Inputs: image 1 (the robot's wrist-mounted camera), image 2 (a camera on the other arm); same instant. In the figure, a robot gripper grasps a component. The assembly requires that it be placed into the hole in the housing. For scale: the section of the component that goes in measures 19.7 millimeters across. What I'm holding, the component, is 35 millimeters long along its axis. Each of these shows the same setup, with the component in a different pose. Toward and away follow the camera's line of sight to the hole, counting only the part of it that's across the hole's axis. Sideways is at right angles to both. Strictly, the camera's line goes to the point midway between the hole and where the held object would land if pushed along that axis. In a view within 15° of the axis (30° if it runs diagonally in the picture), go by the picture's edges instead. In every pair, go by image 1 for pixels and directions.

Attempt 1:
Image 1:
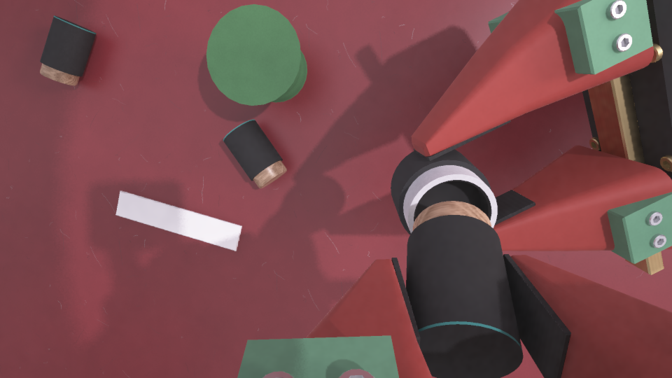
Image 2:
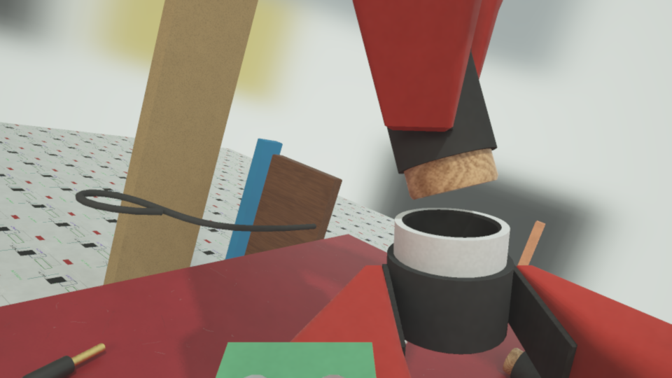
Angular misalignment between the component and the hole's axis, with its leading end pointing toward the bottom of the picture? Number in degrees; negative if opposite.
-19.2
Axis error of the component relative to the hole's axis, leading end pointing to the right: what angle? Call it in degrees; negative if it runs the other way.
+9.4
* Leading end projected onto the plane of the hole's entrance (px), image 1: (444, 216)

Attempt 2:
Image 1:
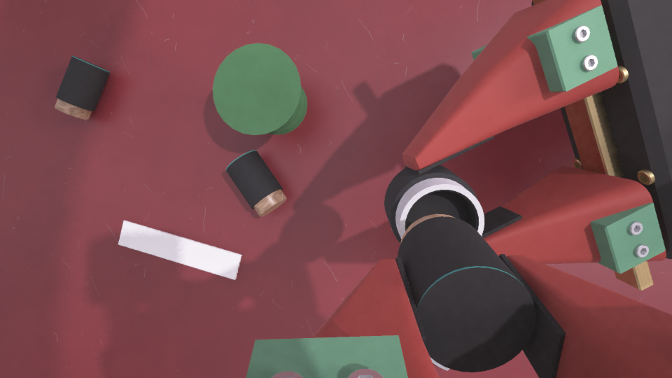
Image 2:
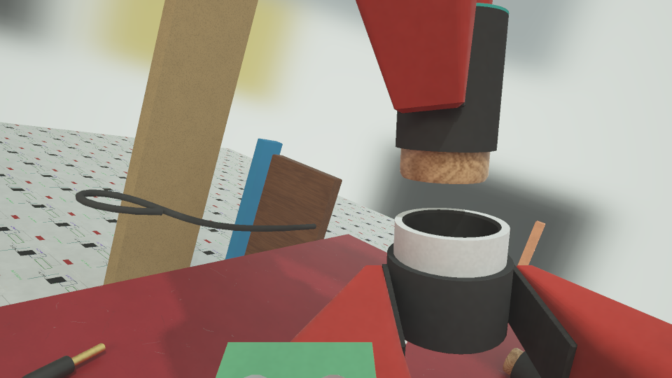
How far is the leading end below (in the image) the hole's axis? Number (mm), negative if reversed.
+2.9
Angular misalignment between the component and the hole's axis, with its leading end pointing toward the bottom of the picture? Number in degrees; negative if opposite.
0.0
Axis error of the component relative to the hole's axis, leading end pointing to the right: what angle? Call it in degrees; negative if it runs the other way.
+2.1
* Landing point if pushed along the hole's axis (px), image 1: (427, 234)

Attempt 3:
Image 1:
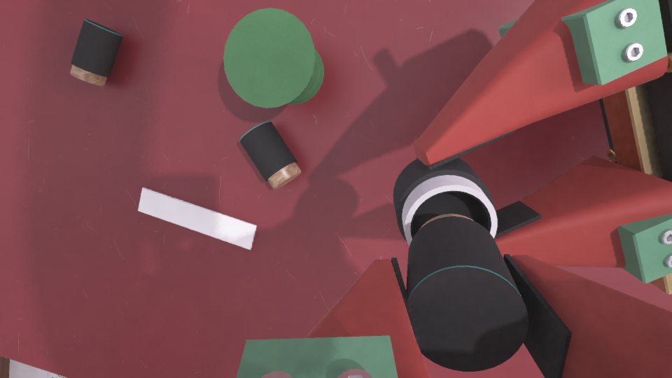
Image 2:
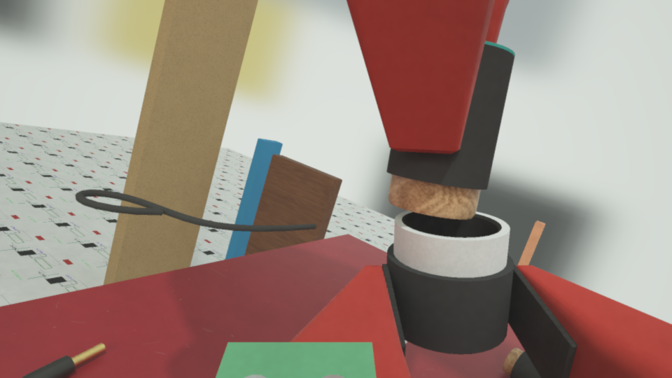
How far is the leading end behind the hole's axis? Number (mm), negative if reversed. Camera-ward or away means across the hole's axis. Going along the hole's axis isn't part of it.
+4.2
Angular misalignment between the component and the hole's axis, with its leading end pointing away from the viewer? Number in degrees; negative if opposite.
+8.7
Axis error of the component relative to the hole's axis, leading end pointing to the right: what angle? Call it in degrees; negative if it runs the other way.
+4.1
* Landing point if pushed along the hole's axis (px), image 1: (448, 242)

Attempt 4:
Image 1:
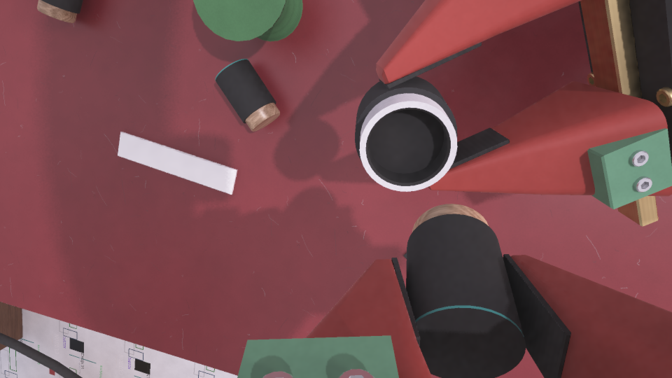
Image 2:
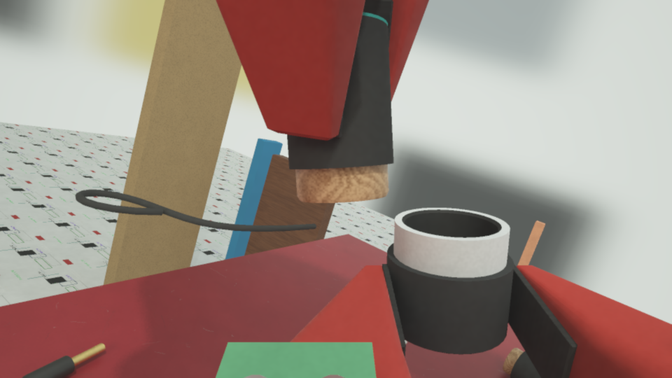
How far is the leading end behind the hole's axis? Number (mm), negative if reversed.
+23.9
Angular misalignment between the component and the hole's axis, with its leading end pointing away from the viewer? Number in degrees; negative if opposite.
-4.0
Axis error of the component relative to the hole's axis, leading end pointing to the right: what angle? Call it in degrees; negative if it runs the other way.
+6.7
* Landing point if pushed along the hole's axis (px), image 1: (445, 220)

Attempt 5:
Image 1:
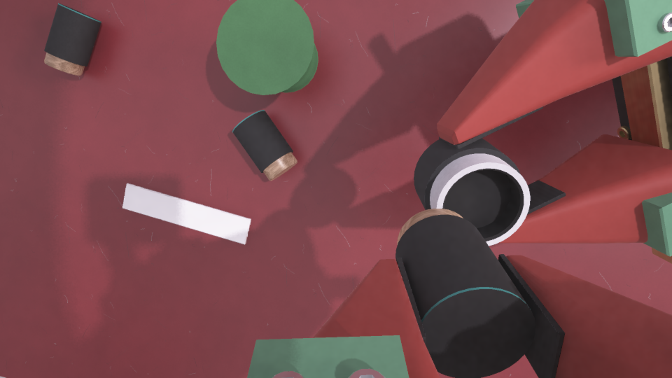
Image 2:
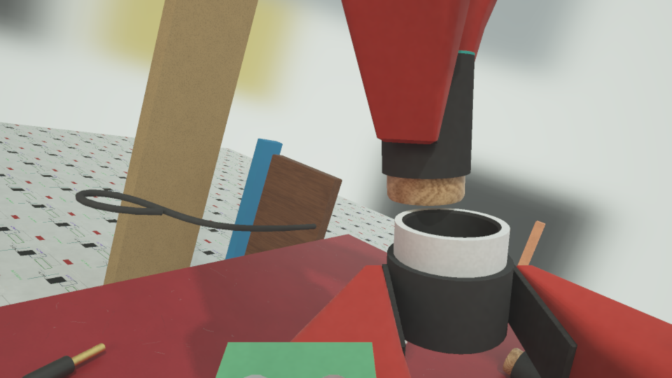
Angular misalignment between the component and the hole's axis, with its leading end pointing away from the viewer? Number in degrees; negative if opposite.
-1.8
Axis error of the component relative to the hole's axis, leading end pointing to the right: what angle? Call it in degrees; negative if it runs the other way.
+1.2
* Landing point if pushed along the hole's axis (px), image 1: (431, 235)
